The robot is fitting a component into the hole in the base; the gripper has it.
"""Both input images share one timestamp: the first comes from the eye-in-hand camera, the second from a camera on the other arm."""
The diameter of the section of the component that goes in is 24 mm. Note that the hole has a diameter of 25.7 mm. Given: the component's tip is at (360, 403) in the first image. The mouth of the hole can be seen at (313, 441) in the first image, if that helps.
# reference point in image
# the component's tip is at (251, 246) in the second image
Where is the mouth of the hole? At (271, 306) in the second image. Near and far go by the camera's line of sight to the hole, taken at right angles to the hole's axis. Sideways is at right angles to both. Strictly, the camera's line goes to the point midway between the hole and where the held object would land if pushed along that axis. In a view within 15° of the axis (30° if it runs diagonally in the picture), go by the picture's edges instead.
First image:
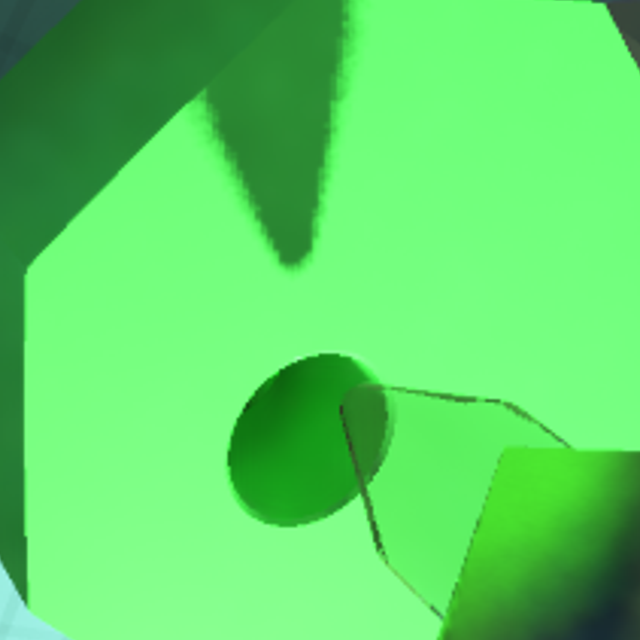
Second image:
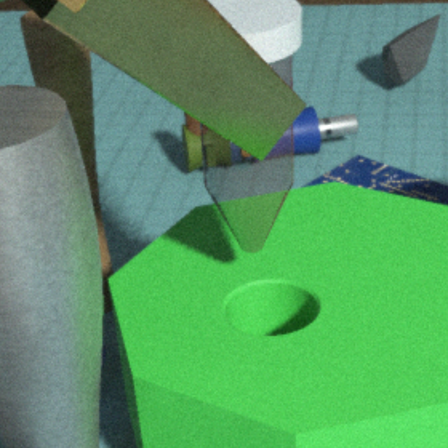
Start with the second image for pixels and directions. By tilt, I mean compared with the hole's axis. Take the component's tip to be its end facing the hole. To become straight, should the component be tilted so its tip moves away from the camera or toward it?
It should be tilted so its tip moves toward the camera.

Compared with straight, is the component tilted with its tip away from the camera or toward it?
It's tilted with its tip away from the camera.

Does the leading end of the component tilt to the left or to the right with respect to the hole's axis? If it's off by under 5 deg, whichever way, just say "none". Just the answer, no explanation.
none

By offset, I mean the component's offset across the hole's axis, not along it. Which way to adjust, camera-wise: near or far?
Near.

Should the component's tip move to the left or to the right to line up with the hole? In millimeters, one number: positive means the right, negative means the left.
4.3

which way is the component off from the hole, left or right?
left
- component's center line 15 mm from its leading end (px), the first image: (427, 463)
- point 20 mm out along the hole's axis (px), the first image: (391, 512)
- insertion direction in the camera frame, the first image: [-0.65, -0.35, 0.67]
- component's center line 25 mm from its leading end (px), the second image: (248, 169)
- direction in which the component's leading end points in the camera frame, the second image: [0.07, 0.83, 0.56]
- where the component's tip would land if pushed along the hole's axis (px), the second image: (254, 284)
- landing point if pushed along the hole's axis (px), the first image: (311, 363)

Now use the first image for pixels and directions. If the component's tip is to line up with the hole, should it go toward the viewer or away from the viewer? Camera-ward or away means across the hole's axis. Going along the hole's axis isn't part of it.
away

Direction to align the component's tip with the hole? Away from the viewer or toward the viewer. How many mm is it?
9.4 mm away
